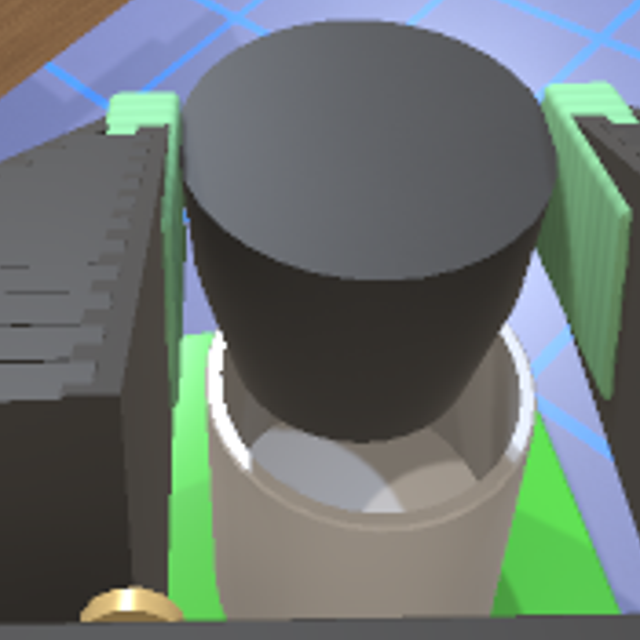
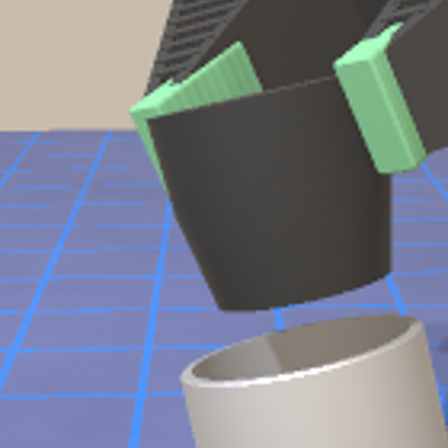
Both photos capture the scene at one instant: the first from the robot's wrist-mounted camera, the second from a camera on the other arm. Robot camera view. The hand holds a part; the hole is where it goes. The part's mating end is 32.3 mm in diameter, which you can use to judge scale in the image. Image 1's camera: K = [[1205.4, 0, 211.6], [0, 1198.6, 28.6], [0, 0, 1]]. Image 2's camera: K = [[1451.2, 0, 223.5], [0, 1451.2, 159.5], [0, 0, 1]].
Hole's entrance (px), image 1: [368, 375]
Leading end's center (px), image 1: [350, 335]
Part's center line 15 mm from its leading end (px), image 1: [357, 239]
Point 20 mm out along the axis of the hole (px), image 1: [379, 254]
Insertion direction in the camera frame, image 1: [0.03, 0.79, 0.62]
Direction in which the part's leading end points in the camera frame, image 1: [0.03, 0.79, 0.62]
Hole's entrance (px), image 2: [300, 347]
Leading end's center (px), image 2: [304, 288]
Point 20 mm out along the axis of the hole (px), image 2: [270, 214]
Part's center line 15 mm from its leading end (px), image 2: [282, 188]
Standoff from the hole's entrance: 8 mm
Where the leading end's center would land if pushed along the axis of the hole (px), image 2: [317, 344]
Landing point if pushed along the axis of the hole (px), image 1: [347, 382]

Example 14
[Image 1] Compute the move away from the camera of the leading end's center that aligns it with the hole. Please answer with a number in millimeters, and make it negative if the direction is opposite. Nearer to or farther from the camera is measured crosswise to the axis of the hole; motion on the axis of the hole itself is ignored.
1

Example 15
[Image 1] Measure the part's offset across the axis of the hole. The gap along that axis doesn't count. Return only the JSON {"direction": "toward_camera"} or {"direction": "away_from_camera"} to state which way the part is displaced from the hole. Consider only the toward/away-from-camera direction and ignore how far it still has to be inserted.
{"direction": "toward_camera"}
